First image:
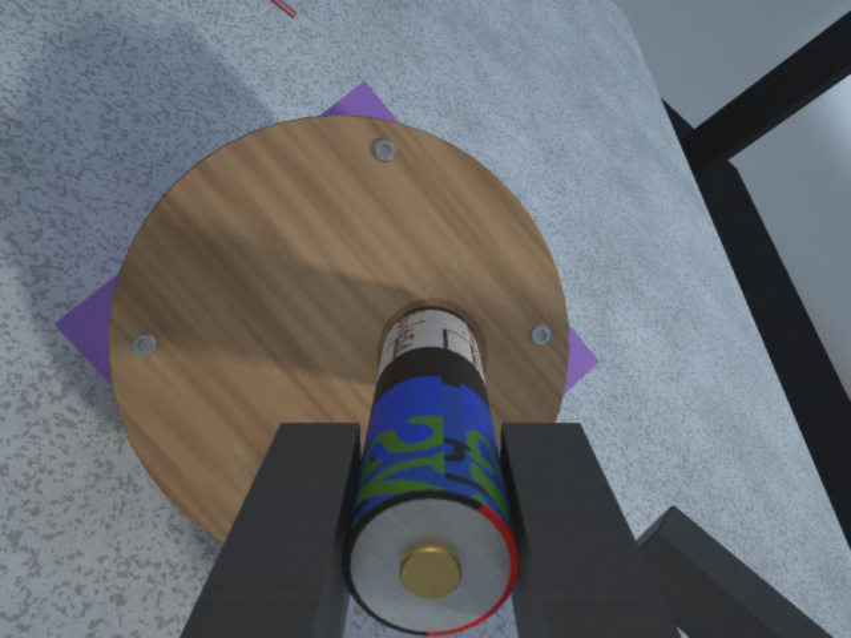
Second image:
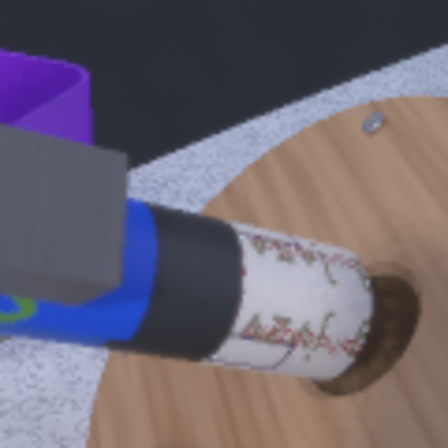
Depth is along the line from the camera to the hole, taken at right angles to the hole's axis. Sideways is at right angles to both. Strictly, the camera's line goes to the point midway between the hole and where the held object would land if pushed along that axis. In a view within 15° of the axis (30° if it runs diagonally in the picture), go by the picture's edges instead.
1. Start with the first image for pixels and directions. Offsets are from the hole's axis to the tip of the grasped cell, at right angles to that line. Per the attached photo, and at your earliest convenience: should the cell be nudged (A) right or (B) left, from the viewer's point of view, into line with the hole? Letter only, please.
A
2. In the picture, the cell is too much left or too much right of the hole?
Too much left
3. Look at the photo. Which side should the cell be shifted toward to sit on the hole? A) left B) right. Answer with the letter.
B
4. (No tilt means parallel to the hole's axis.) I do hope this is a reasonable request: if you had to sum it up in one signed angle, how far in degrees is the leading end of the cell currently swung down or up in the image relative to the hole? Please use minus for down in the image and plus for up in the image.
+21°
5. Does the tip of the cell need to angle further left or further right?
Further left
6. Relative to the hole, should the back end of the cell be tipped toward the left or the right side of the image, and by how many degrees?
Toward the right side, 9 degrees
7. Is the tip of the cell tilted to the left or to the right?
The tip is tilted to the right.
